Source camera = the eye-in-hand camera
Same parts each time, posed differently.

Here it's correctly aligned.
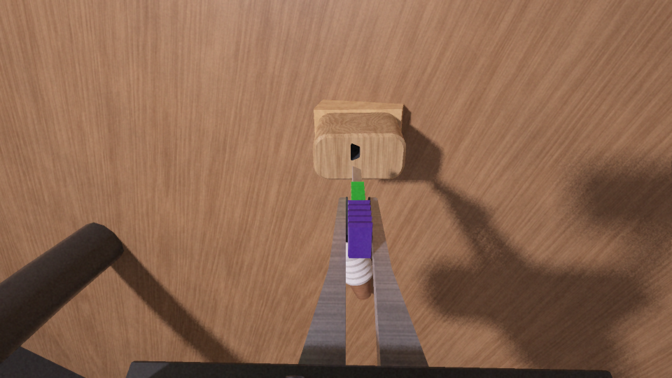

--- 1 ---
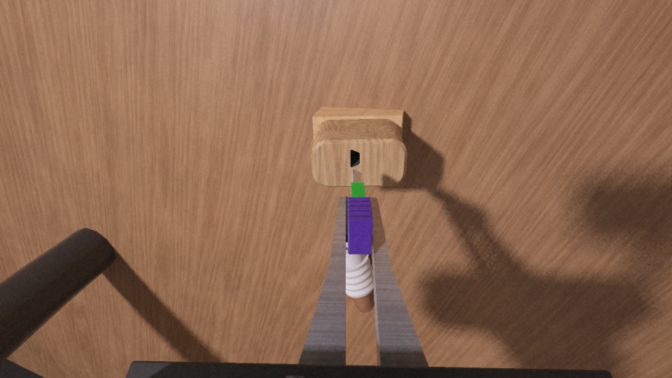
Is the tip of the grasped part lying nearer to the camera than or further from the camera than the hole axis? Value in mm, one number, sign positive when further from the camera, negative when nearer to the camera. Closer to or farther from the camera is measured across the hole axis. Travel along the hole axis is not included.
1.5
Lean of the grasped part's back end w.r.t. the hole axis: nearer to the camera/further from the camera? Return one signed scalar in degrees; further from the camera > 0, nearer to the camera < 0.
-3
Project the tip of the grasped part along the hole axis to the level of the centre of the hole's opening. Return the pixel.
[355, 161]

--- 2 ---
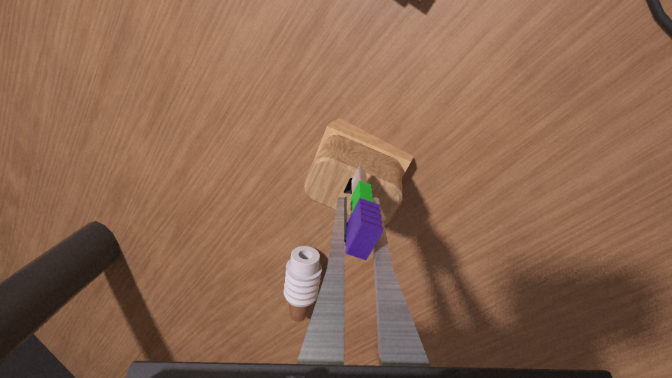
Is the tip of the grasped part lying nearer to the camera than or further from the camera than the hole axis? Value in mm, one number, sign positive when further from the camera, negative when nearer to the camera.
-12.5
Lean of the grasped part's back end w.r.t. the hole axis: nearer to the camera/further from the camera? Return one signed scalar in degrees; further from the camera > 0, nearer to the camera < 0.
1
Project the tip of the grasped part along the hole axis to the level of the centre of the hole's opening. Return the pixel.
[361, 166]

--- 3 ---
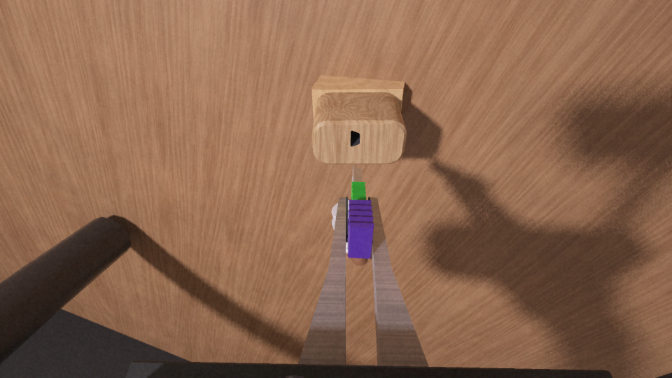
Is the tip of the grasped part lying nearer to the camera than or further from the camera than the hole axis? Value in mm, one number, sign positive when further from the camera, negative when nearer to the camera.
2.7
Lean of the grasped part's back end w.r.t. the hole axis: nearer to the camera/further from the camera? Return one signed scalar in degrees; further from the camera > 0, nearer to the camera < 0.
-9
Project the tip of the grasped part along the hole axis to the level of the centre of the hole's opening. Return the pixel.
[355, 143]
